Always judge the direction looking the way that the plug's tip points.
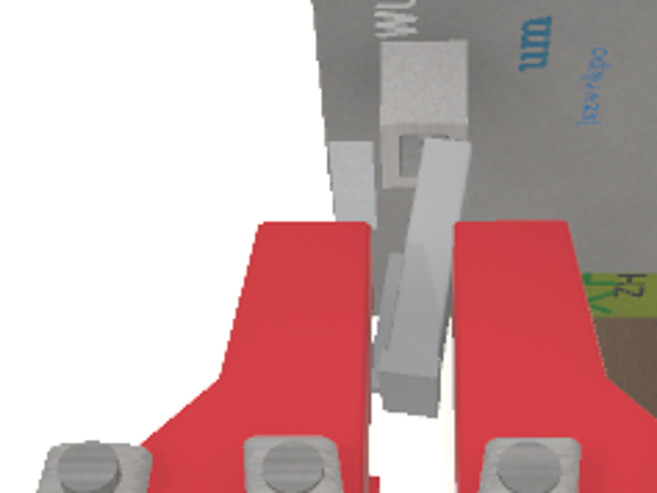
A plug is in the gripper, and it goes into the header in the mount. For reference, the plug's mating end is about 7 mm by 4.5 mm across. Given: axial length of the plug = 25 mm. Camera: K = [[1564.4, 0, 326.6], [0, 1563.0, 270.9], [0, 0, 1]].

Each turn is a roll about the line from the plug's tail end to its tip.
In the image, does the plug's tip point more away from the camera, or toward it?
away
